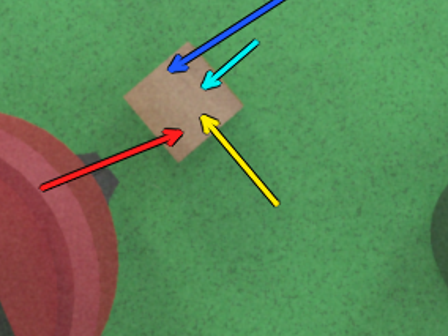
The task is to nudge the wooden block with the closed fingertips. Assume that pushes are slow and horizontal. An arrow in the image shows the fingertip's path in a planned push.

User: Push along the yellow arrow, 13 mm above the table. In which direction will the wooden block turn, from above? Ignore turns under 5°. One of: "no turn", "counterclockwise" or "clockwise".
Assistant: no turn
